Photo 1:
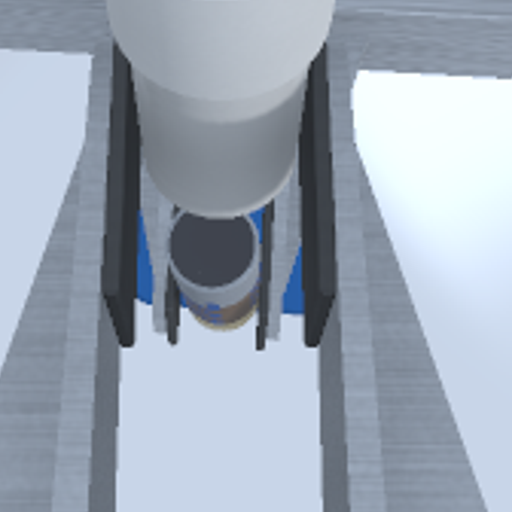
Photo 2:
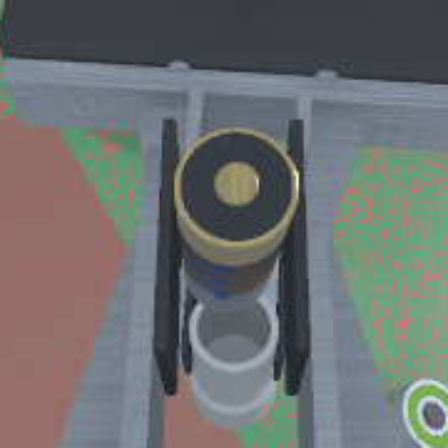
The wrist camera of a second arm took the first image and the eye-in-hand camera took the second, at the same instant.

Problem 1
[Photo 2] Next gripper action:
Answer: Tilt the held battery's tail end 10° farther from the camera, pivoting on its tip. Shift the held battery 1.3 mm right and 2.0 mm farther from the camera. Then push it straight in.
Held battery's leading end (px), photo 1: [212, 244]
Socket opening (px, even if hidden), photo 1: [220, 147]
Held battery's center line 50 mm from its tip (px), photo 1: [223, 294]
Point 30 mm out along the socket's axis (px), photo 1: [219, 238]
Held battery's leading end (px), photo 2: [227, 269]
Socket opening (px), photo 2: [234, 327]
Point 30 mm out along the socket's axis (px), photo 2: [234, 275]
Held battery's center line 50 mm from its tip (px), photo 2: [236, 185]
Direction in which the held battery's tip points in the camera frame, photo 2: [-0.03, 0.26, 0.96]
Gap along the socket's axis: 37.8 mm
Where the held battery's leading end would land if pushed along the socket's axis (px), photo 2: [227, 336]
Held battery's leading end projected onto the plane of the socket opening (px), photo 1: [210, 131]
